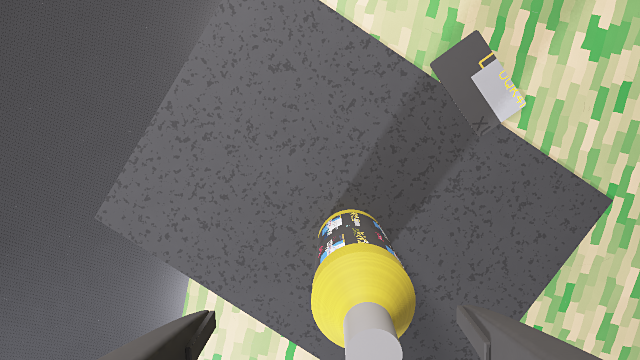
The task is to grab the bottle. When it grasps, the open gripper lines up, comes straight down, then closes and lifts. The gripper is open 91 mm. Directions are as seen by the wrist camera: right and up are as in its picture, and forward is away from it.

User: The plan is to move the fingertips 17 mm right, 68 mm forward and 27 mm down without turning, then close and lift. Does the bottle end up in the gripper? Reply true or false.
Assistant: true
